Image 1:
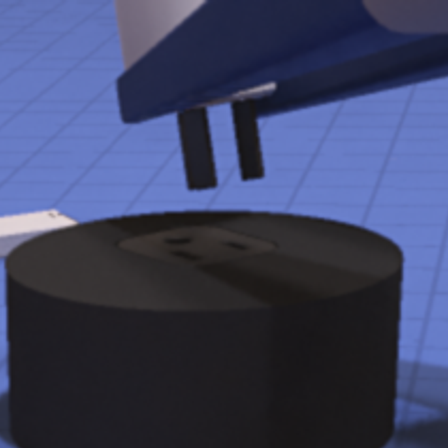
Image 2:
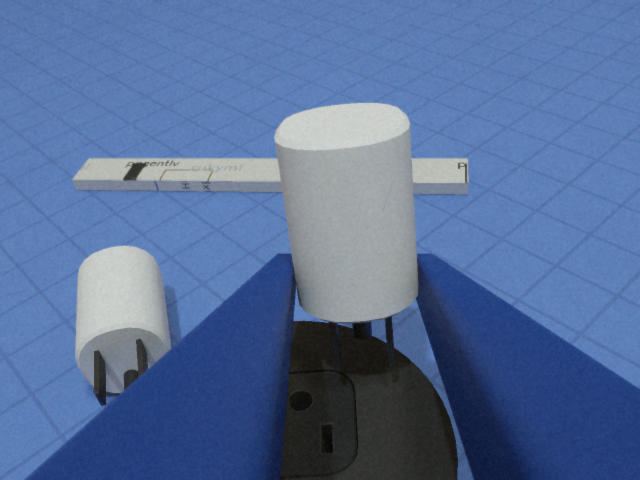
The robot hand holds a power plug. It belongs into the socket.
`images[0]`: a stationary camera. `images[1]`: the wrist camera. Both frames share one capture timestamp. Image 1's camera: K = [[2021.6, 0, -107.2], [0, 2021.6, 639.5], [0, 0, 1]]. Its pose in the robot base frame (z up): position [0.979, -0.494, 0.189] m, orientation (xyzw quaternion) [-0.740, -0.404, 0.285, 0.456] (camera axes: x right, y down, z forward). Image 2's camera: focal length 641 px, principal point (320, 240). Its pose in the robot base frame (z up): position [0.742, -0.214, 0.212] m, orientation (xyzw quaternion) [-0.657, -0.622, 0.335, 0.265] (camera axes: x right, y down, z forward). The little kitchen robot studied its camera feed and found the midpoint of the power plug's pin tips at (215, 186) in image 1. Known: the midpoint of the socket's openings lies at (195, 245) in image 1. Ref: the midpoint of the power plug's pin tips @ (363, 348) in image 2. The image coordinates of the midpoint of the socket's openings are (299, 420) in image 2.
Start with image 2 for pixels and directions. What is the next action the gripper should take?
Swing the power plug's rear end 14° toward the camera, pivoting on its tip. Shift the power plug 18 mm left and 12 mm toward the camera. Then push it straight in.
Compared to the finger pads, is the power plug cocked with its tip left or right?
Right
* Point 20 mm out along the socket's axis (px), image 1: (196, 147)
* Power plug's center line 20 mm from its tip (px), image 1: (201, 92)
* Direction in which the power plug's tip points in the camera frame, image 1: [0.18, 0.96, 0.21]
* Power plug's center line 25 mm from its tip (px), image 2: (354, 258)
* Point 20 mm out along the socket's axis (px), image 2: (287, 366)
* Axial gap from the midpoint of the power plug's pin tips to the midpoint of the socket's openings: 7 mm
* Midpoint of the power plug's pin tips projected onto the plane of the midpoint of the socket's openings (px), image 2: (365, 367)
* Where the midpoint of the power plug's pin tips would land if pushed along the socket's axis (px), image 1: (214, 220)
